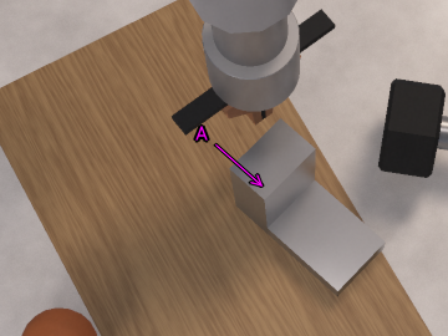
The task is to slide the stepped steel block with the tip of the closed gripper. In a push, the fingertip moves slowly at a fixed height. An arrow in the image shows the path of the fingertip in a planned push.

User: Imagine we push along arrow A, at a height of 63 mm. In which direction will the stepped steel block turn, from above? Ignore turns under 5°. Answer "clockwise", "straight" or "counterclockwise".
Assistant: counterclockwise
